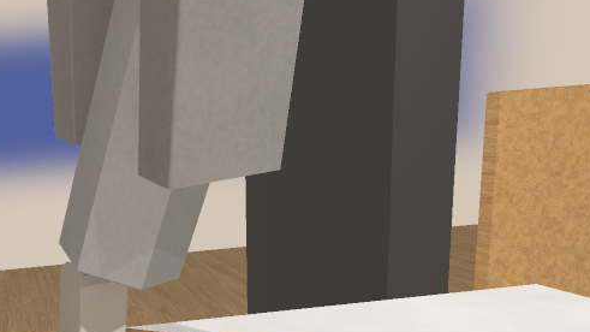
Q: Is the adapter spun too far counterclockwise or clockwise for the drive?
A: Counterclockwise

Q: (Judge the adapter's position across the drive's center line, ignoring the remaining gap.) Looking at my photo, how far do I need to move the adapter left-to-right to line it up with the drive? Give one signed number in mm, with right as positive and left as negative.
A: -4.1 mm

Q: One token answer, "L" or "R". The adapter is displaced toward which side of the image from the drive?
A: R

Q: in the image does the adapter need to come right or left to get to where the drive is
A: left

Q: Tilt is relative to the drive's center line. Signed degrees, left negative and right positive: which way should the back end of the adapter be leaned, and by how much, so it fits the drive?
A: -12°

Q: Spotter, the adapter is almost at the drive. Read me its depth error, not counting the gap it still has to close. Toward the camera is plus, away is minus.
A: +5.4 mm

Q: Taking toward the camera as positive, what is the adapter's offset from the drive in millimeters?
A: 5.4 mm

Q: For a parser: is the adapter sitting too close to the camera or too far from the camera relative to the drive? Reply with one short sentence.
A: It is too close to the camera.
